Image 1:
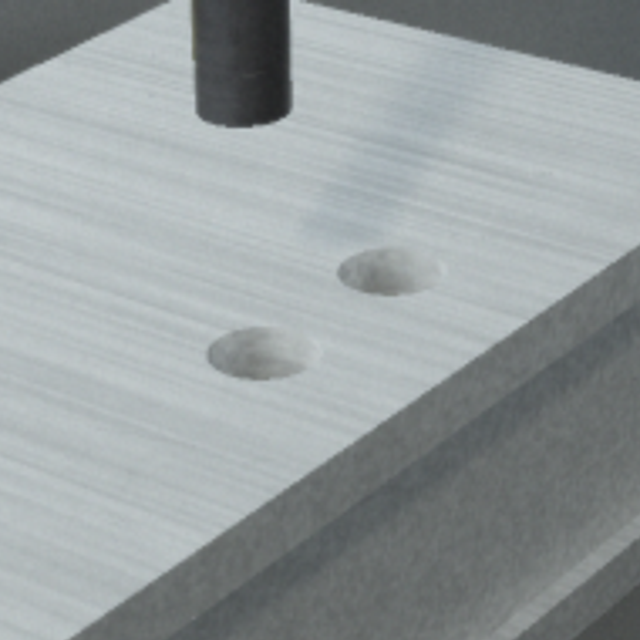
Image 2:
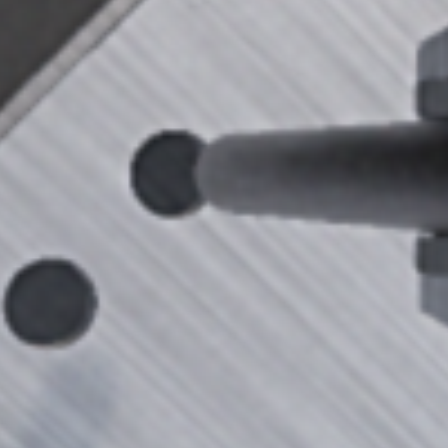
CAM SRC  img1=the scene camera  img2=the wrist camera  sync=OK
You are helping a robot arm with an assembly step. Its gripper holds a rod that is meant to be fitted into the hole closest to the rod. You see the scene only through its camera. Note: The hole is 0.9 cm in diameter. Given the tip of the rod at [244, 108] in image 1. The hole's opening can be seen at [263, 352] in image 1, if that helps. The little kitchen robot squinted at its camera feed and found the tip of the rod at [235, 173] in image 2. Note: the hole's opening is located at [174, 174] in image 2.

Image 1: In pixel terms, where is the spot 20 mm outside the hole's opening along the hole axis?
[255, 106]
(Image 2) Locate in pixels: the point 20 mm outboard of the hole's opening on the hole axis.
[226, 173]
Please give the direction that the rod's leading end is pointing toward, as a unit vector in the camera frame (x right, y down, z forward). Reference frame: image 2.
[-0.40, 0.02, 0.92]
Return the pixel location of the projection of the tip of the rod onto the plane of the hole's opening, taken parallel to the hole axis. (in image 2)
[182, 174]
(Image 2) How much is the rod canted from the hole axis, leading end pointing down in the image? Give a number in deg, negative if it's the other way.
0
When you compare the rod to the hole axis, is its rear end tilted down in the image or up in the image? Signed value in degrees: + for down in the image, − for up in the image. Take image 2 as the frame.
0
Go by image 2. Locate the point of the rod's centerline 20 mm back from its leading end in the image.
[302, 174]
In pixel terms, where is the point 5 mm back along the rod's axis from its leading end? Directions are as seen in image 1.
[241, 42]
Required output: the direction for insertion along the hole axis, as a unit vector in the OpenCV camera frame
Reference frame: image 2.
[-0.40, 0.02, 0.92]
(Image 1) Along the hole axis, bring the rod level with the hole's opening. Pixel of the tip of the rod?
[253, 353]
